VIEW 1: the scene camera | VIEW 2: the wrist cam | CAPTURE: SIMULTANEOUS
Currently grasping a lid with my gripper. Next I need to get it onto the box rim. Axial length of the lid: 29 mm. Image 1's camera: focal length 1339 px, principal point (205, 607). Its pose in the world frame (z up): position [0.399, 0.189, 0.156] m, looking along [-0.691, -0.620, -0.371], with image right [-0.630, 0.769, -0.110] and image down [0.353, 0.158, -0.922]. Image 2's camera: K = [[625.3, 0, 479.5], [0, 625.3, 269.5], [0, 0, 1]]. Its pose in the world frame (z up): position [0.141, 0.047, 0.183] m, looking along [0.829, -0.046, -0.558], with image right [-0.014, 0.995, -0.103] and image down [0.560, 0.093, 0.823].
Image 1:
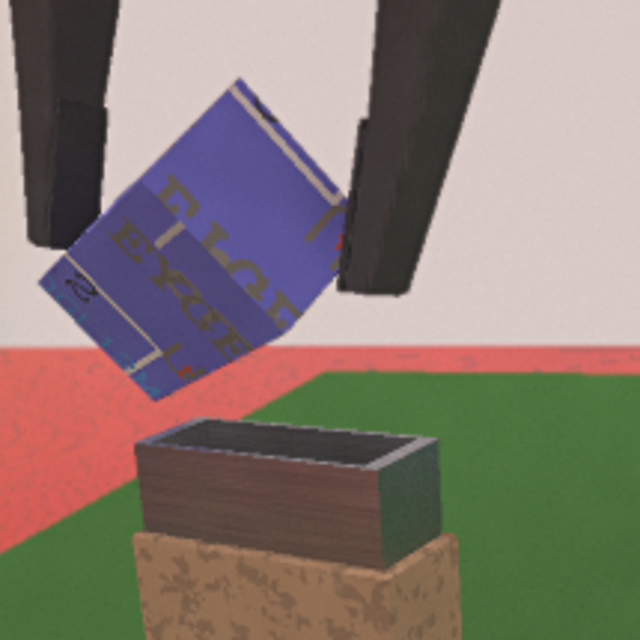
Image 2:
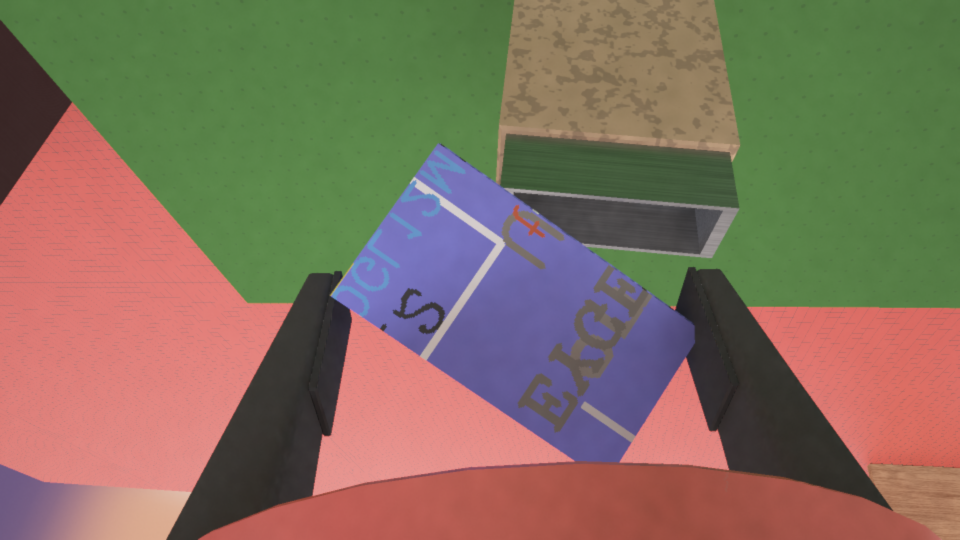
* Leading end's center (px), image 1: (255, 325)
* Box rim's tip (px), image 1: (279, 440)
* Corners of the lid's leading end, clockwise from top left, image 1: (231, 317), (376, 230), (286, 334), (155, 403)
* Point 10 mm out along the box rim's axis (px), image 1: (273, 376)
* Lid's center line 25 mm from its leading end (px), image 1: (145, 208)
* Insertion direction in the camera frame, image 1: [0.11, 0.92, 0.37]
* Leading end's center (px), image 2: (556, 243)
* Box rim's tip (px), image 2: (610, 224)
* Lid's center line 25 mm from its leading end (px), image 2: (476, 362)
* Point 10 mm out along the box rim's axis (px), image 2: (611, 264)
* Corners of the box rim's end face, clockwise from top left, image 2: (499, 187), (739, 208), (711, 258), (496, 238)
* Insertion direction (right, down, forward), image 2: [0.10, -0.82, 0.56]
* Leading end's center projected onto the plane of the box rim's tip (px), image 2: (559, 180)
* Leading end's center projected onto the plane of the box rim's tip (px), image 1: (263, 415)
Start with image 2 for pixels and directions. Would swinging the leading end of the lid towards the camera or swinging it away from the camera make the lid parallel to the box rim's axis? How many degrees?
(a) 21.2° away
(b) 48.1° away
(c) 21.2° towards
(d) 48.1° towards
a
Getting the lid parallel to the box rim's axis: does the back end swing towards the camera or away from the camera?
Towards
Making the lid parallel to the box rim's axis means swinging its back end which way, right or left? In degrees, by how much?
Right, 31.8°
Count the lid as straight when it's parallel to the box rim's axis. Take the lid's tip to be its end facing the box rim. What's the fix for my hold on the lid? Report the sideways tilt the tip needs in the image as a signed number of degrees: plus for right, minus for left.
-31.8°
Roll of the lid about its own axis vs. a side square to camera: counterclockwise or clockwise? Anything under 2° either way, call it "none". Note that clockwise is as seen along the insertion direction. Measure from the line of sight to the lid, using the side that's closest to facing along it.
Clockwise
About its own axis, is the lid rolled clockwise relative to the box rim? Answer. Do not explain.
Yes
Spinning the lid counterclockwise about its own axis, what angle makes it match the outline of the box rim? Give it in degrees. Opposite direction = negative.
+17.5
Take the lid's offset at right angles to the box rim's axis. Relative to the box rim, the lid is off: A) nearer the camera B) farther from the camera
A
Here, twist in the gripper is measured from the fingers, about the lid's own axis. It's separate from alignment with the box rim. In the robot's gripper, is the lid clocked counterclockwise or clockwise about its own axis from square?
Clockwise
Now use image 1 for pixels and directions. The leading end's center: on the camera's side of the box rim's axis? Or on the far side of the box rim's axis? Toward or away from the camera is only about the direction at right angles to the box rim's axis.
Far side
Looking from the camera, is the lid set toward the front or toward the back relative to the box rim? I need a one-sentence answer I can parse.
It is set toward the back.
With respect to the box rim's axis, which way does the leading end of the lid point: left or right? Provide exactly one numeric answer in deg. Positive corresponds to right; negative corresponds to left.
+37.6
